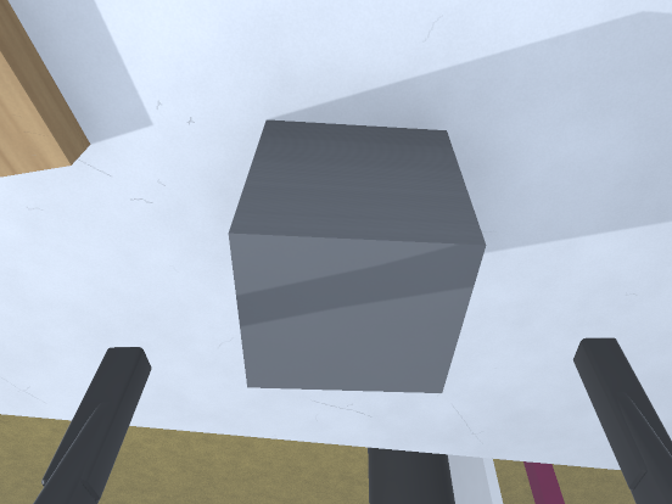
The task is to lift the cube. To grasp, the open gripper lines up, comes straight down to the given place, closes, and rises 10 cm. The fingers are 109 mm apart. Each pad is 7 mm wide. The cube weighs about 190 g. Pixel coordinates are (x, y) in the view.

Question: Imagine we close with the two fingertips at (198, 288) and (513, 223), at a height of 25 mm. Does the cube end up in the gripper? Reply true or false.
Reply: true
